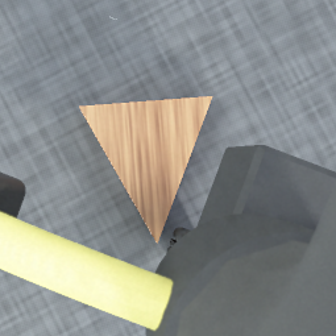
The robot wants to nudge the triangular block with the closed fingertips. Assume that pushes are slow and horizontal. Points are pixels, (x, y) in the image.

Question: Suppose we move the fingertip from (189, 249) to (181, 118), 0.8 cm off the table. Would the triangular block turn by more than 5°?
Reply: Yes
